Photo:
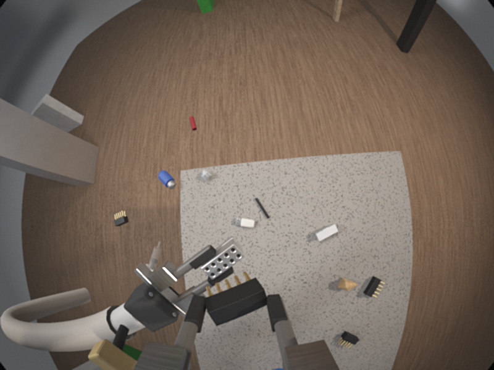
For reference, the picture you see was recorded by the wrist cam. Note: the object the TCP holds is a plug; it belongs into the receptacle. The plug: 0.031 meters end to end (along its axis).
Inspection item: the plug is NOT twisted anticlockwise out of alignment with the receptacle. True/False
True
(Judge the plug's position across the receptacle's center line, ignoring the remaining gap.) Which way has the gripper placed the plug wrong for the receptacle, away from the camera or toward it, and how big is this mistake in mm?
Away from the camera, 5 mm.
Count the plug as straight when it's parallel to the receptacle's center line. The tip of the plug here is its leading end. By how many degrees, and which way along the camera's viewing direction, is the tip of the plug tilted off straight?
3° toward the camera
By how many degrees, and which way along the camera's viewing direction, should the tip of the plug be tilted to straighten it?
3° away from the camera
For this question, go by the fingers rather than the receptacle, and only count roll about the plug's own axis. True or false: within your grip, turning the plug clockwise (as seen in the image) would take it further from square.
False
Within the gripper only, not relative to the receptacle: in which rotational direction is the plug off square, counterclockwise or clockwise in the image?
Counterclockwise
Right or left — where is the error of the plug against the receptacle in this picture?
Right
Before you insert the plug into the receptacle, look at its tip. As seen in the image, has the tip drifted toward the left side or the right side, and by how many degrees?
The left side, 13 degrees
